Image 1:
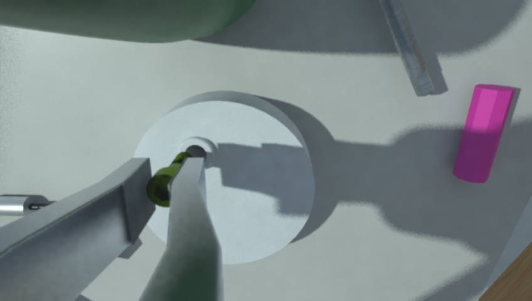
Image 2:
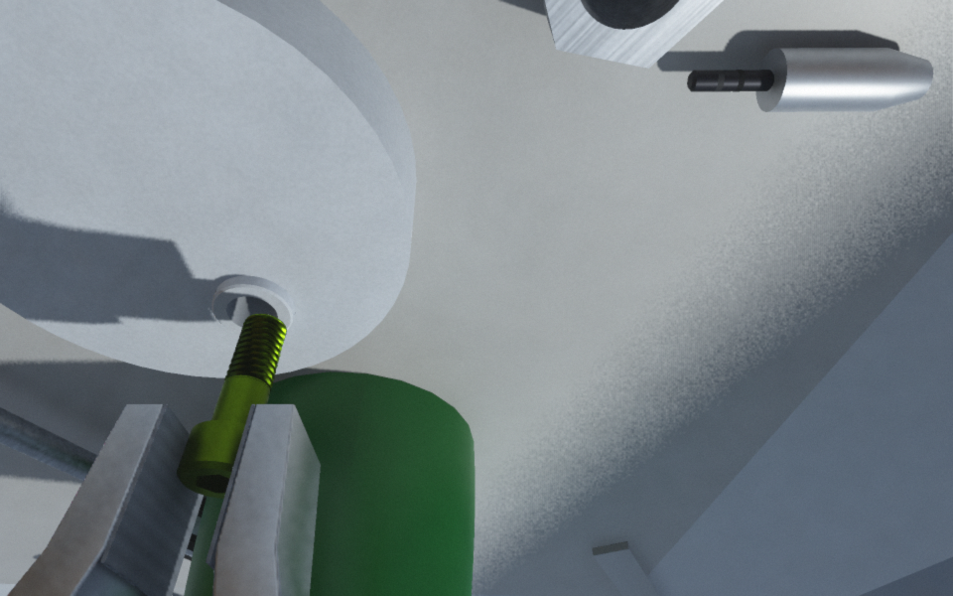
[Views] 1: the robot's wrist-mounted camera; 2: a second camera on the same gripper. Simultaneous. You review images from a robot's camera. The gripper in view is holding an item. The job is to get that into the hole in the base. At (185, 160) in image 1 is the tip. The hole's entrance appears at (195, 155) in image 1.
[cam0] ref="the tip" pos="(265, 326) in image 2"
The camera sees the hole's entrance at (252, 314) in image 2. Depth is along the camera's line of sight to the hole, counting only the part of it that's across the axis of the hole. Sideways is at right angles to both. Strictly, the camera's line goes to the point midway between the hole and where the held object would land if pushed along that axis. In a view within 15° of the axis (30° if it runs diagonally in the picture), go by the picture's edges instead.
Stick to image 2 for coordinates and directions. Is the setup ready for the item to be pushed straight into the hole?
Not yet. Swing the item's tail end 4° towards the camera, pivoting on its tip. Move the item 3 mm left and 2 mm away from the camera. Then push it straight in.
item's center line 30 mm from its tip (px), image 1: (165, 191)
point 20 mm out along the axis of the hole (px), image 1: (184, 176)
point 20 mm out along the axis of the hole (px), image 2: (223, 399)
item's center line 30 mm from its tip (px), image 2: (219, 477)
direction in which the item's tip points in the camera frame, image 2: [0.00, -0.75, 0.67]
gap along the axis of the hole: 4 mm
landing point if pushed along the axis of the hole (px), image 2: (270, 311)
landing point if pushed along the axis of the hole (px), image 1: (187, 156)

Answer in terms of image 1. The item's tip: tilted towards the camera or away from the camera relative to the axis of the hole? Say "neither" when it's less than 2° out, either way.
away

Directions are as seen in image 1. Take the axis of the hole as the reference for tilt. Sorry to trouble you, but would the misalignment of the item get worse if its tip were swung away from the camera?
Yes
